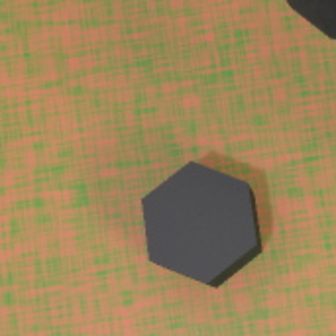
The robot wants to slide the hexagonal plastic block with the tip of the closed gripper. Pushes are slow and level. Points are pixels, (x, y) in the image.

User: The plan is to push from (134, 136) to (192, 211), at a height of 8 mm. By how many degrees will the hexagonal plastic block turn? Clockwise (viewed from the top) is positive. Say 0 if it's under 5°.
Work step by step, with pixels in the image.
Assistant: In the image, it goes mostly down.
The center of mass is at (204, 226).
The push's line passes through the center of mass.
Pushing down, through the center of mass, slides it with almost no turn.
Answer: 0
